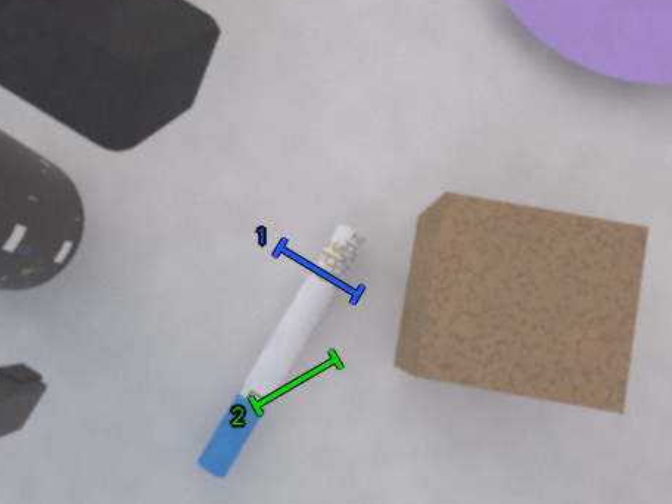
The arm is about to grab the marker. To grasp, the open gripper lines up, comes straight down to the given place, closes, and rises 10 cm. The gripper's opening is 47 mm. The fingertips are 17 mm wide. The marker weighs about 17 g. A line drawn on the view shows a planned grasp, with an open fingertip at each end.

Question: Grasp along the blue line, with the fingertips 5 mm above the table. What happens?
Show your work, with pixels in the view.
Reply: Open fingertips: [279, 247] and [357, 294]
Way in: clear.
The fingers overlap it by 11 mm from their tips.
Width at the pads: 16 mm
Once gripped, the pads press on it head-on.
Weight: about 17 g
Center of mass: [282, 349], 44 mm horizontally from the middle of where it's gripped
The pads can hold that.
Answer: It's held firmly, and lifts cleanly.
